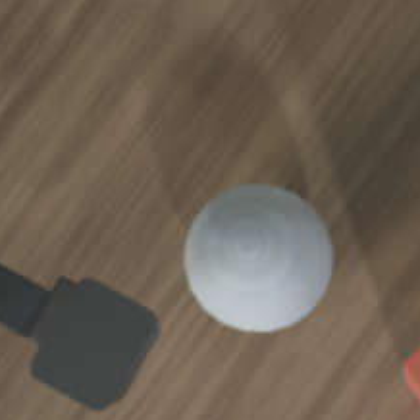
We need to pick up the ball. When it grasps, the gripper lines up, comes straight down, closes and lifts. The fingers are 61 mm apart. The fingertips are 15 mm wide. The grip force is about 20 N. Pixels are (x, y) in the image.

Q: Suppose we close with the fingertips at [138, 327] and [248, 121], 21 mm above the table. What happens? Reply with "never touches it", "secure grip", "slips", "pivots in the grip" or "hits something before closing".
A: slips
